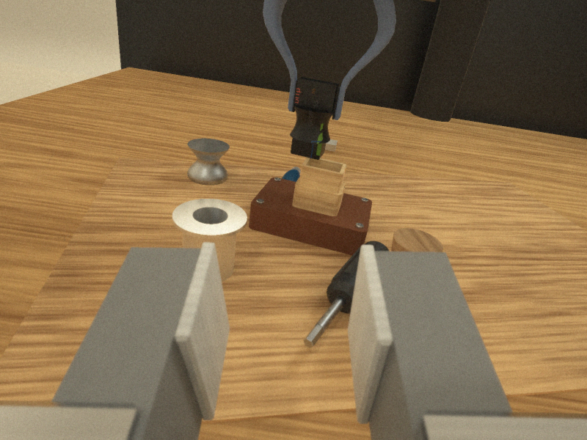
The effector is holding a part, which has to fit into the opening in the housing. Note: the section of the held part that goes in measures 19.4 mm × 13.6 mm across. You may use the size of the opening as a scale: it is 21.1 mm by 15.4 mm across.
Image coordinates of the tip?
(307, 153)
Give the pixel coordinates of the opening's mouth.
(324, 164)
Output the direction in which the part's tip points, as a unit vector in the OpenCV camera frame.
[-0.13, 0.87, 0.48]
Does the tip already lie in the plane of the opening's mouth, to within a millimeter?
yes
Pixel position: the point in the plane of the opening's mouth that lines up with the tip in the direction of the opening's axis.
(307, 154)
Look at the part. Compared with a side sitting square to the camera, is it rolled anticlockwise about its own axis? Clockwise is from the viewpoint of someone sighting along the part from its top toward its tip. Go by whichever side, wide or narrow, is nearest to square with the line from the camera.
no
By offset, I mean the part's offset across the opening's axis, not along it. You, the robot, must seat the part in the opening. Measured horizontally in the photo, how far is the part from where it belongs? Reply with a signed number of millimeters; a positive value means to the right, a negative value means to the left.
-12.1 mm
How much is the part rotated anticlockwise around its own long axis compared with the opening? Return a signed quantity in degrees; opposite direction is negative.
-3.3
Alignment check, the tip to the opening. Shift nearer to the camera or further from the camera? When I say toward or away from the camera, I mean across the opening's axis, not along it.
nearer
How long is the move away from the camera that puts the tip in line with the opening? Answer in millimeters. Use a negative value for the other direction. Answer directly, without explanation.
-13.7
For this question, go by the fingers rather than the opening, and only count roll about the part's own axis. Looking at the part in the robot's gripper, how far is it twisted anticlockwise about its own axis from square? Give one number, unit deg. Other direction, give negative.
-4.0
